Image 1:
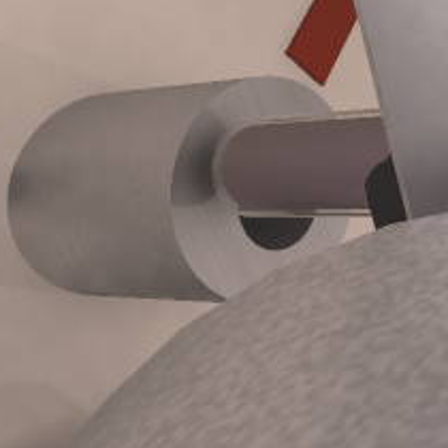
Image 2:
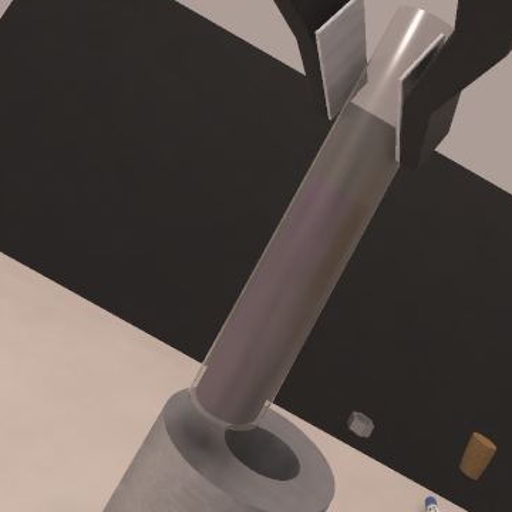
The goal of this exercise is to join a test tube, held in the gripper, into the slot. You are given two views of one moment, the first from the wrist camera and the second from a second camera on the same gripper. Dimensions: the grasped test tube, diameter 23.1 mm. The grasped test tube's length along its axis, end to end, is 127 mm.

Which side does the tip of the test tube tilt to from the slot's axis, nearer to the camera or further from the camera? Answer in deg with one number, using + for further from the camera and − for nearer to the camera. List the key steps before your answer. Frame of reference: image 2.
If it were straight, the test tube would be seen about 66° from end-on
It's seen about 65° from end-on
Its tail end leans 66 - 65 = 1° nearer to the camera, so its tip points further from the camera
Final answer: 1
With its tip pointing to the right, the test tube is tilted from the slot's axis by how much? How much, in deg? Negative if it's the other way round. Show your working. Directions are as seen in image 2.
Tip at (224, 407)
50 mm back along its center line: (307, 253)
If it were straight, that would be at (311, 255)
The difference has a component of 3.9 px to the left
At about 3.37 px/mm, that's 3.9 / 3.37 = 1.2 mm
Its tail end leans asin(1.2 / 50) = 1° that way, so its tip points to the right
Final answer: 1
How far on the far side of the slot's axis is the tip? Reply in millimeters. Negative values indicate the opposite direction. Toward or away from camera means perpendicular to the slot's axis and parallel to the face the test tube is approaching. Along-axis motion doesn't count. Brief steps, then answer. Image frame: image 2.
Image 2: tip at (224, 407), slot at (262, 450)
Image 1: tip at (253, 167), slot at (280, 199)
Let g be the gap along the axis, d the offset away from image 2's camera, and s the offset to the right in image 2
s ≈ -16.1 mm
In image 2 it looks 4.1 mm out along the axis: 0.91 g + 0.42 d + 0.02 s = 4.1
In image 1 it looks -7.6 mm across the axis (down is positive): -0.69 d + 0.72 s = -7.6
Solving: g = 7.5 mm, d = -5.8 mm
Final answer: -5.8
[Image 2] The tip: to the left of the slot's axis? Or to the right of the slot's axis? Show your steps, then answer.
Tip at (224, 407), slot at (262, 450)
Gap along the axis ≈ 7.6 mm
Pushed straight in, it lands at (210, 431)
Its miss has a component of 55.0 px to the left
Scale that way ≈ 3.41 px/mm
Offset = 55.0 / 3.41 = 16.1 mm
Final answer: left
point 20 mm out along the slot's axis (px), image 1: (340, 198)
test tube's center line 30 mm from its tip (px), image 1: (348, 163)
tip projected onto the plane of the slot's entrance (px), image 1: (230, 168)
